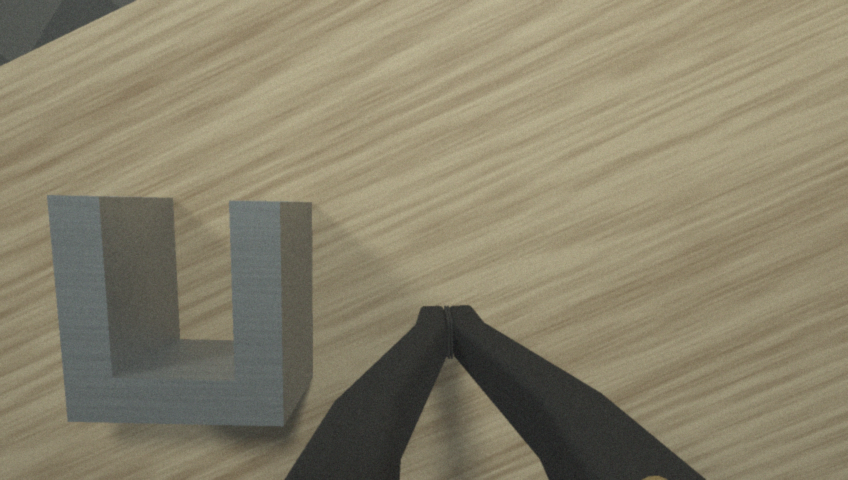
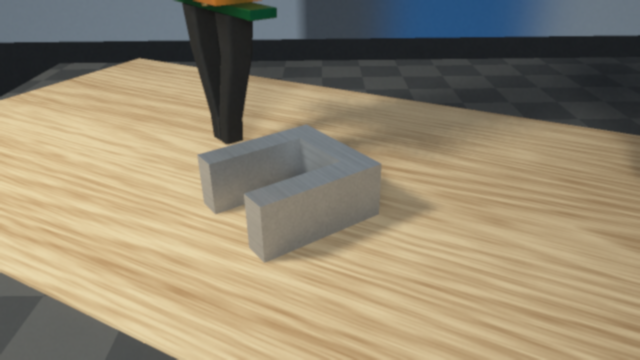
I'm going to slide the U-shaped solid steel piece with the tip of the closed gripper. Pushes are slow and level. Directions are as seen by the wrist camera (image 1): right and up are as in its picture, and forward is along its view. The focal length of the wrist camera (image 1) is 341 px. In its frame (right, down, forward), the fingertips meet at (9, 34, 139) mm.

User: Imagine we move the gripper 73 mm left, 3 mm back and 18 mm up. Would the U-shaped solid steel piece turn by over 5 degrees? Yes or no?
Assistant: Yes
